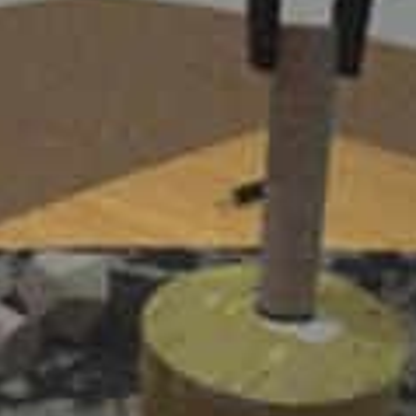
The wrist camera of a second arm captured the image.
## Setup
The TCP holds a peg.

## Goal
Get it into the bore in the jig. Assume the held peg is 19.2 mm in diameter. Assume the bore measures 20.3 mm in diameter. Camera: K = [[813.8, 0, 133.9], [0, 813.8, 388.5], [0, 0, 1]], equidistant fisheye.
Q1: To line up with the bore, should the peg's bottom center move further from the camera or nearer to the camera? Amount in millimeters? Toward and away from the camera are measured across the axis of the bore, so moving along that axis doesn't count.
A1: Hard to tell from this view: probably between 5.0 mm nearer and 6.0 mm further. I'd look again from closer, or from another side.
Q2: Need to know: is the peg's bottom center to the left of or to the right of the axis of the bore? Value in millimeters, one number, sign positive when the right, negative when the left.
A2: 0.1
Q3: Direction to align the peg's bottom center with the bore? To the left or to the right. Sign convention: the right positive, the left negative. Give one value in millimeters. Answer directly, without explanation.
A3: -0.1
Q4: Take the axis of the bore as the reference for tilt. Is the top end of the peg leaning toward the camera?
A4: No
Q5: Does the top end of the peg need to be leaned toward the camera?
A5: Yes
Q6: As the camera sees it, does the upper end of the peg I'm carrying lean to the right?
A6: No
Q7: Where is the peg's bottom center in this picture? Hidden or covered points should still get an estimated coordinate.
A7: [285, 305]
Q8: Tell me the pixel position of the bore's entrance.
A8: [284, 307]
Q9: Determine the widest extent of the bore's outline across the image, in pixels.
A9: 62 px
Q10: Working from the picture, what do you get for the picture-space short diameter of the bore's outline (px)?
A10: 30 px
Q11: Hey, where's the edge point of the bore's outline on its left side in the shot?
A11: [254, 303]
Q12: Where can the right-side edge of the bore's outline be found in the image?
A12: [315, 312]
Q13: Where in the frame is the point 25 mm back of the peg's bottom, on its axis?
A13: [292, 231]
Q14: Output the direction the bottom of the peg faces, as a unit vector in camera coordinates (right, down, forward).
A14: [-0.01, 0.88, 0.48]
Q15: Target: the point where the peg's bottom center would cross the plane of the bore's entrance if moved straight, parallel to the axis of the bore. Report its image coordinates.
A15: [285, 308]
